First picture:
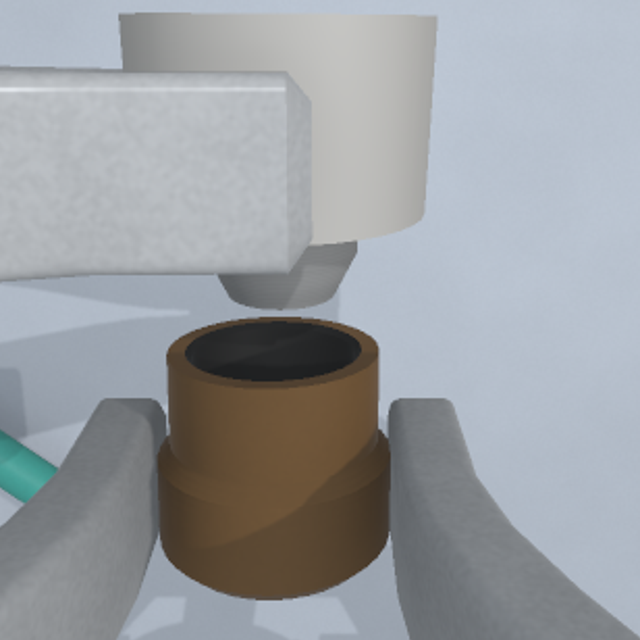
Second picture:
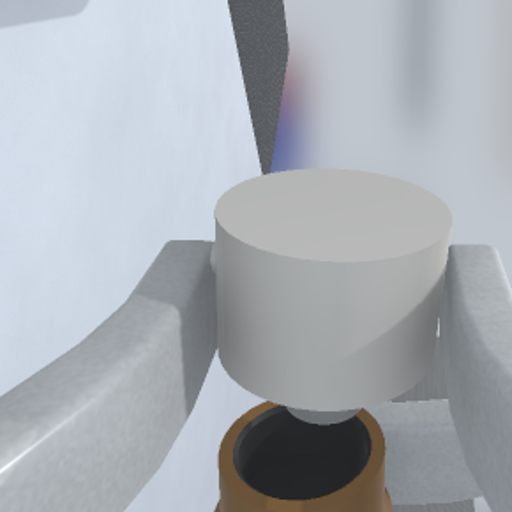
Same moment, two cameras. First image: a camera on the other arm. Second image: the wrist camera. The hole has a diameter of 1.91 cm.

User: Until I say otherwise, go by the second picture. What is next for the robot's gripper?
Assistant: Tilt the held item's tail end 3° left, pivoting on its tip. Move the held item 0.003 m left. Then push it straight in.
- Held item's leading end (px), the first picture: [281, 291]
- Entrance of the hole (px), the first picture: [273, 348]
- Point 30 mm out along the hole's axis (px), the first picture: [270, 87]
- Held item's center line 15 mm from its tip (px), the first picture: [280, 158]
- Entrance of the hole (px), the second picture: [302, 445]
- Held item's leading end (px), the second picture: [324, 397]
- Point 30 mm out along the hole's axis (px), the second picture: [301, 261]
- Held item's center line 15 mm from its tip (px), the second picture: [329, 305]
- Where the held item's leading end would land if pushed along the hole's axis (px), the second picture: [324, 441]
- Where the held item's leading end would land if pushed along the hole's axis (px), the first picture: [282, 357]
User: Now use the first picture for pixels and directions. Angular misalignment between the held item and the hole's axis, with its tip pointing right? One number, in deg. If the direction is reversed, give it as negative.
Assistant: 0
